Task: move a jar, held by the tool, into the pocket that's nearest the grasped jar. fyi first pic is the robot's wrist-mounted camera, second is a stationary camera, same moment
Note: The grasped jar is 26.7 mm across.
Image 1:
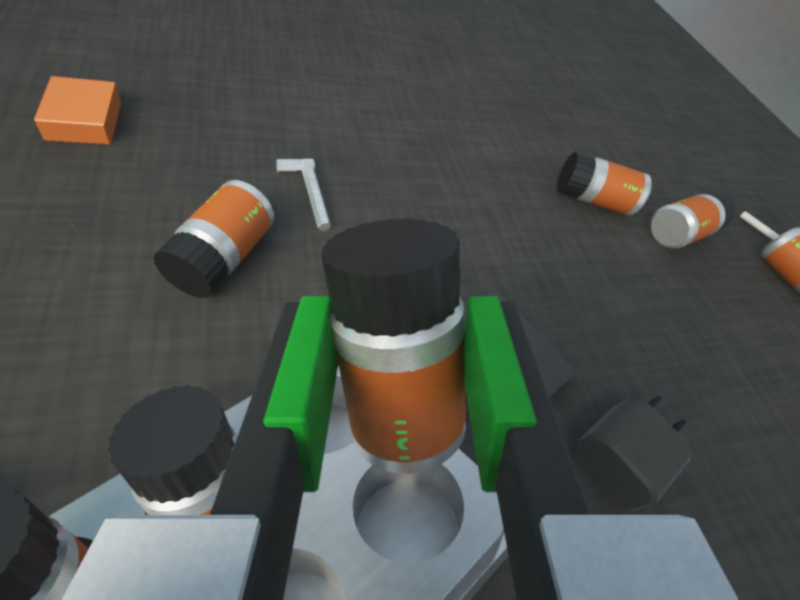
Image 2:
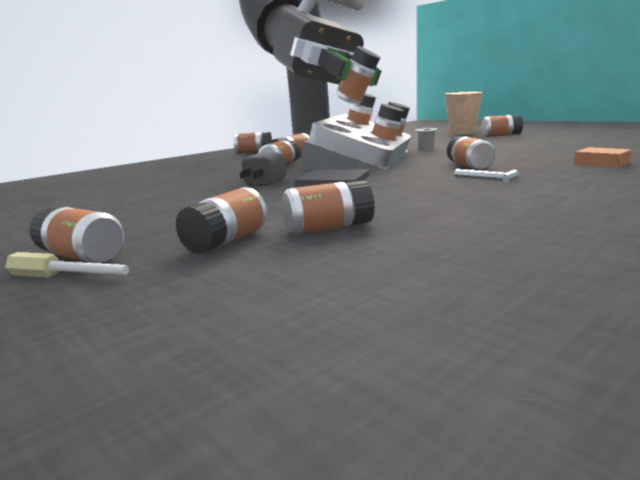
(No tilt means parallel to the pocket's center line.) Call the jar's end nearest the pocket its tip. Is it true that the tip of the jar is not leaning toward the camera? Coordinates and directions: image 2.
Yes
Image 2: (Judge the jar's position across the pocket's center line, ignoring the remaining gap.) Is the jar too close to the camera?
Yes.
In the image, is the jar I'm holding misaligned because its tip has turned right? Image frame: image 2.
No
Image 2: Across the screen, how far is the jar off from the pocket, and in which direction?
1.6 mm to the right
